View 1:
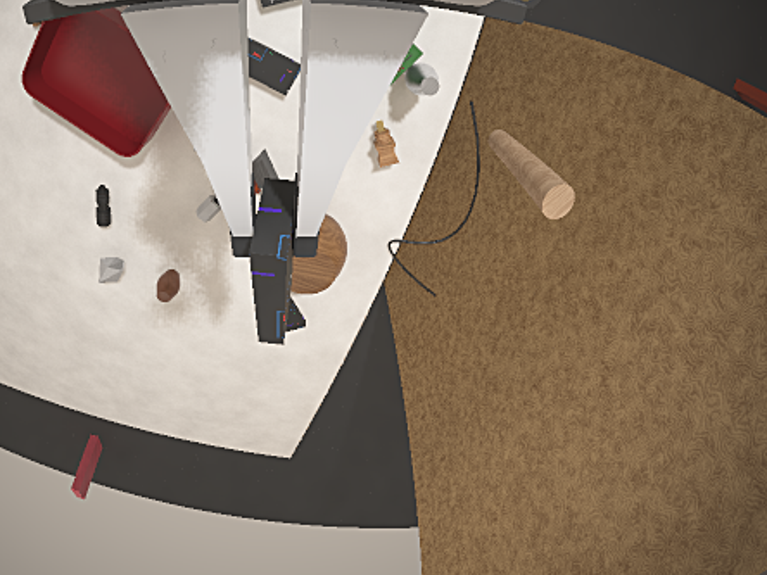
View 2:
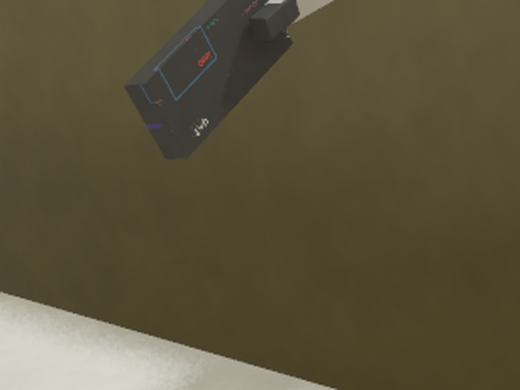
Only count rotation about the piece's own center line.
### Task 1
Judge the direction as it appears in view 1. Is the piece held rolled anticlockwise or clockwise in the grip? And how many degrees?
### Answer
clockwise, 7.5 degrees

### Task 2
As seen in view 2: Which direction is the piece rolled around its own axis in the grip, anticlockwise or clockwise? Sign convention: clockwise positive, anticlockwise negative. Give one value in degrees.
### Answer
-7.5

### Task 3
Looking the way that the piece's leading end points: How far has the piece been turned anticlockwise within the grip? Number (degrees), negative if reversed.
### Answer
-7.5

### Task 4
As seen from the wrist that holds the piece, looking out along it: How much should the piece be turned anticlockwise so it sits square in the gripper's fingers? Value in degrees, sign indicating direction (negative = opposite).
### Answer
+7.5
